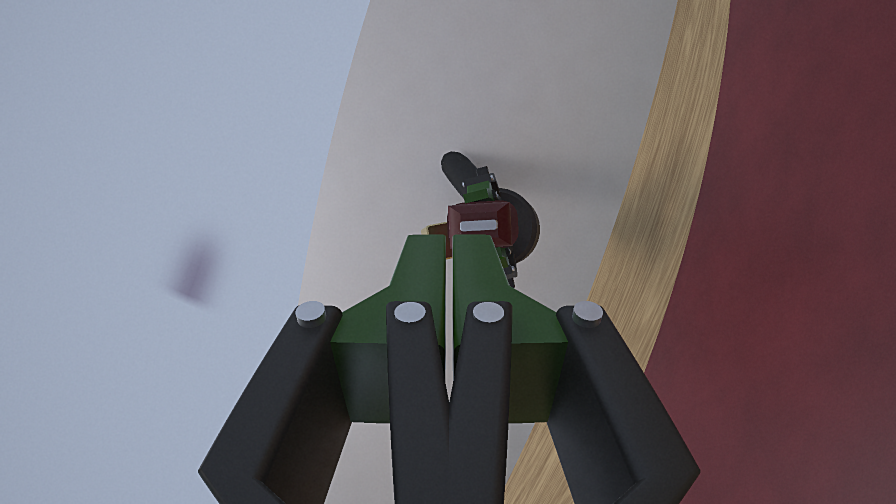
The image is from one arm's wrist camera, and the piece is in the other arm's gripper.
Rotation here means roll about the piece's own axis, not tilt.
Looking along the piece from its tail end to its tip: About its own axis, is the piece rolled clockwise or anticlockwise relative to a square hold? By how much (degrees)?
anticlockwise, 10 degrees
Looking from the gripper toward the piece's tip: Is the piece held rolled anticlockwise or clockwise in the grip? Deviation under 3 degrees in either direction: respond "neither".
anticlockwise
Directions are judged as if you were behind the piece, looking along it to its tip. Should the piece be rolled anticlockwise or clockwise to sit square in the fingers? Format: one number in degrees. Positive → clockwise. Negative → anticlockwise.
10
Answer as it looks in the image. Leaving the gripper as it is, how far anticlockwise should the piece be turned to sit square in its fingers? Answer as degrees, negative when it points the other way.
10
